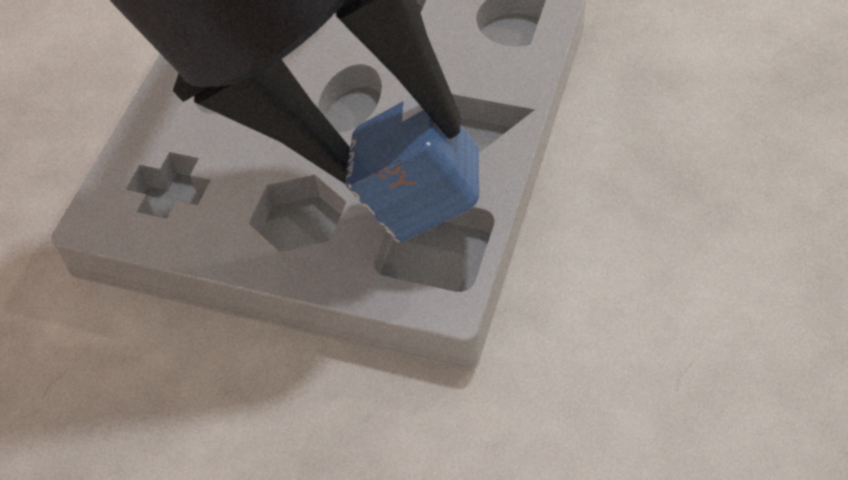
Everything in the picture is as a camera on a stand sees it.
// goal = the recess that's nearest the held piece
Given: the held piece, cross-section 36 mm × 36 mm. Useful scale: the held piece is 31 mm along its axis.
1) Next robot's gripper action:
Tilt the held piece's back end 30° right and 15° closer to the camera, pivoting on its leading end. Twist it 19° clockwise, as seen from its back end. Shift the held piece 2.7 mm left and 7.2 mm closer to the camera. Then guide it straight in.
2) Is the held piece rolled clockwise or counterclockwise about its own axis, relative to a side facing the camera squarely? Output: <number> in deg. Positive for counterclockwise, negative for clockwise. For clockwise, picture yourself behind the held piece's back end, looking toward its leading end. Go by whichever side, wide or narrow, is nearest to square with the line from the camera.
-25
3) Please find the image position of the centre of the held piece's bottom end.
(438, 194)
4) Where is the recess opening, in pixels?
(434, 241)
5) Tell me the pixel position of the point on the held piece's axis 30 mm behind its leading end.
(390, 138)
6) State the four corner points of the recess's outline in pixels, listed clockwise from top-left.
(400, 191), (498, 211), (470, 295), (368, 272)
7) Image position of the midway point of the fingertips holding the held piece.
(406, 153)
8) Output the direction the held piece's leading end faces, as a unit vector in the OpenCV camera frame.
[0.56, 0.63, 0.54]
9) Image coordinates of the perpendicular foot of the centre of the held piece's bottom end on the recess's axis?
(431, 210)
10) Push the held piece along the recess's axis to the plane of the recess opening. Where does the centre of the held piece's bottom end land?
(440, 225)
